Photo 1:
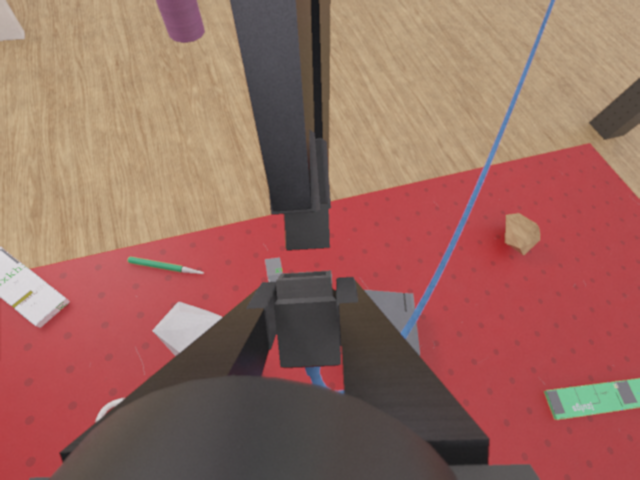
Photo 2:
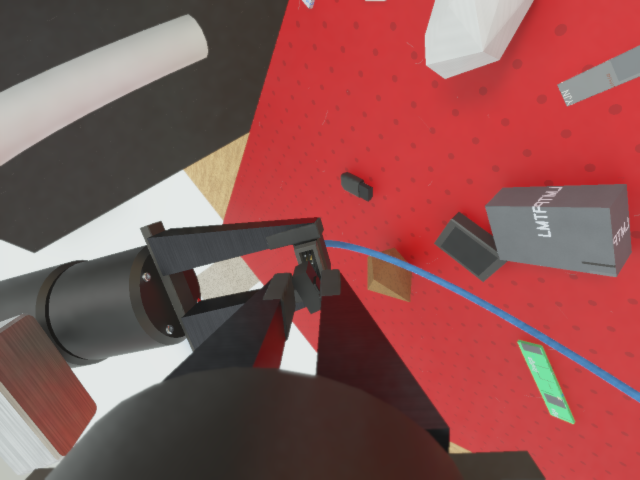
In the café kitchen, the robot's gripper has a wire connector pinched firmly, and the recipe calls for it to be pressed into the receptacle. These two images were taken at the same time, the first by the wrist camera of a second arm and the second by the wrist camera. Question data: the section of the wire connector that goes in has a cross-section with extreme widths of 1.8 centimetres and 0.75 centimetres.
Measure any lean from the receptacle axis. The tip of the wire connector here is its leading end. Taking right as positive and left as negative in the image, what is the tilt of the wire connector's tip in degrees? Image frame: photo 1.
-2°
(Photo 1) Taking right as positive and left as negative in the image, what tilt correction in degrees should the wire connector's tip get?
2°
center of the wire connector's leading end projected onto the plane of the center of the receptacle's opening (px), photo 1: (309, 274)
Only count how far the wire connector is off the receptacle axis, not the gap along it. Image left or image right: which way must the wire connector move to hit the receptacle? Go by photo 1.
Image left
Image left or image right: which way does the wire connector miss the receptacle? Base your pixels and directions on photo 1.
Image right
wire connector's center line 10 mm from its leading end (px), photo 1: (306, 224)
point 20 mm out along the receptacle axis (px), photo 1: (300, 227)
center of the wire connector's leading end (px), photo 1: (307, 248)
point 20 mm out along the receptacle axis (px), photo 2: (307, 280)
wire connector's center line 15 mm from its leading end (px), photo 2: (308, 290)
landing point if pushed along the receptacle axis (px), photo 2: (311, 270)
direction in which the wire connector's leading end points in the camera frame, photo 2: [0.04, -0.30, 0.95]
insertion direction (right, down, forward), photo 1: [0.08, 0.99, 0.14]
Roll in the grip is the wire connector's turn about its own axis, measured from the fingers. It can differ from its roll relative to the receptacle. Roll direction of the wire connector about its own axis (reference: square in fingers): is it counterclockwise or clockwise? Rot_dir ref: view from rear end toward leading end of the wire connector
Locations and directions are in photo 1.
counterclockwise
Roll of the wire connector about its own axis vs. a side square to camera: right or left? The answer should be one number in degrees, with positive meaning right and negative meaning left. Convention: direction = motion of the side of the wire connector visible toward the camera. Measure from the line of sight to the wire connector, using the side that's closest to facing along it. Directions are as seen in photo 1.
7
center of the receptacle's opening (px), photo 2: (310, 266)
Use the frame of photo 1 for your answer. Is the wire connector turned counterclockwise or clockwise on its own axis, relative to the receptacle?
counterclockwise
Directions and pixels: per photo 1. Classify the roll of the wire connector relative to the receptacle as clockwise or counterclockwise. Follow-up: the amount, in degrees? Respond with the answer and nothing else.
counterclockwise, 12°
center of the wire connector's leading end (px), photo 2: (310, 277)
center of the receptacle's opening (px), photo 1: (304, 274)
